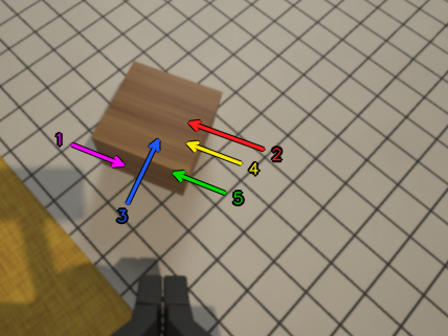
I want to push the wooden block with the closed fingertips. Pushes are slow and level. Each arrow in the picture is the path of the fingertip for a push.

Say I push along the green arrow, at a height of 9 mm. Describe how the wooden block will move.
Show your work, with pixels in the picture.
The push goes from [224, 192] to [174, 173].
In the picture, it goes mostly left.
The center of mass is at [159, 130]. Projected to the push's height, it's at [159, 137].
The push's line passes below the center of mass.
Pushing left, below the center of mass, turns it clockwise.
Answer: It slides, and turns clockwise by about 20° (seen from above).
